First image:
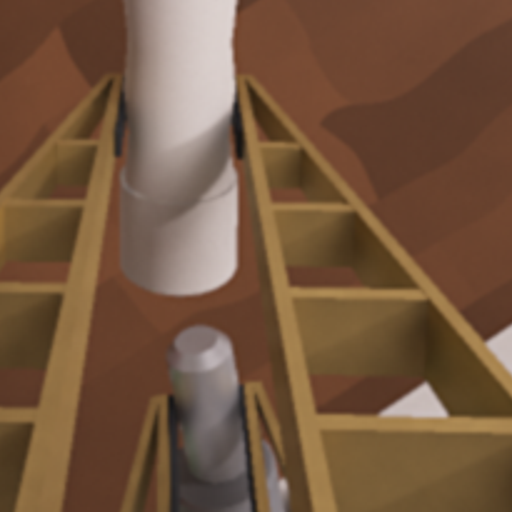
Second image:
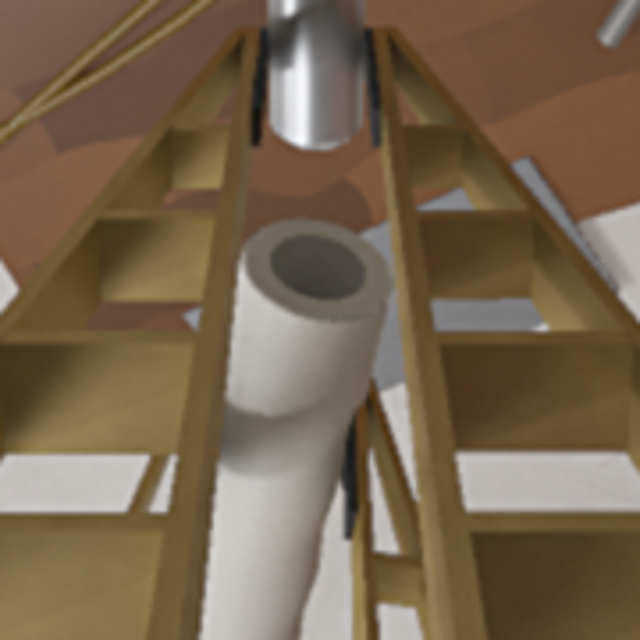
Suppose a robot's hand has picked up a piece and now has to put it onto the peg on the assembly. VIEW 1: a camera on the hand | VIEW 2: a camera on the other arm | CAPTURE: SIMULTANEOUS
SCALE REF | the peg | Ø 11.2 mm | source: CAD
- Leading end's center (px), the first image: (177, 262)
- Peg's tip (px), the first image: (196, 340)
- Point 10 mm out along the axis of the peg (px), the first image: (186, 286)
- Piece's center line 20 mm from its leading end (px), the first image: (178, 146)
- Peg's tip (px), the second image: (316, 132)
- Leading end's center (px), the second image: (318, 266)
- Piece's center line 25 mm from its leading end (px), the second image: (282, 429)
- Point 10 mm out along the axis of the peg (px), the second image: (316, 204)
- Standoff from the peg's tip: 17 mm
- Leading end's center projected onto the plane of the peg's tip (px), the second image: (318, 147)
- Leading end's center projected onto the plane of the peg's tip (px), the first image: (195, 352)

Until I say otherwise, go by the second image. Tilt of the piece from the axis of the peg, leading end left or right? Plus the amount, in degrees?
10 degrees right

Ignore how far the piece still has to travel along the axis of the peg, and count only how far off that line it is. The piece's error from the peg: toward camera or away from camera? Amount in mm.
Toward camera, 3 mm.

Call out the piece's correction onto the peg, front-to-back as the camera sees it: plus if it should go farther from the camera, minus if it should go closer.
+3 mm

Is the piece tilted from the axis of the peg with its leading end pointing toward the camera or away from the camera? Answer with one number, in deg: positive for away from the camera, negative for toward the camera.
0

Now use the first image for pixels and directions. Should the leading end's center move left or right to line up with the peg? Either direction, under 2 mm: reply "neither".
neither
